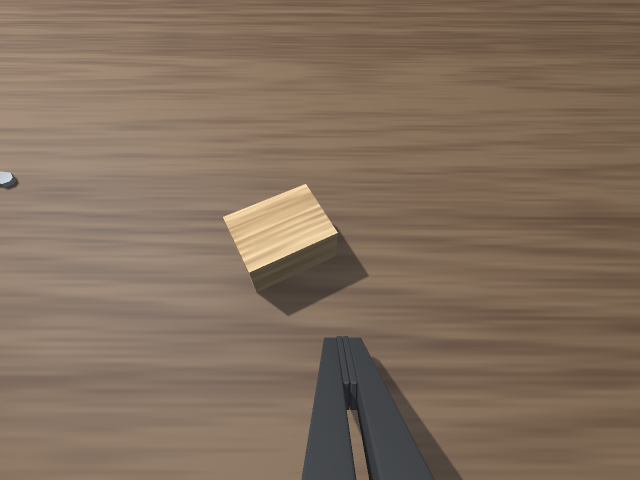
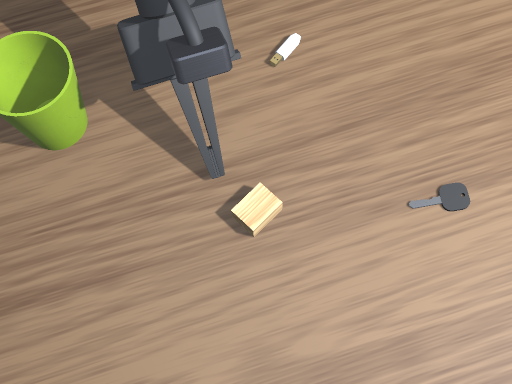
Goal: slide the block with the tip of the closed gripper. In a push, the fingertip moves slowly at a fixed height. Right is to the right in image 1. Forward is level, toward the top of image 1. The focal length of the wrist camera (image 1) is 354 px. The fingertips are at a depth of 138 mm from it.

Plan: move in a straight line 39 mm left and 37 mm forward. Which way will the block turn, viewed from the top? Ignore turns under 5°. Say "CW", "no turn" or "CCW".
CW
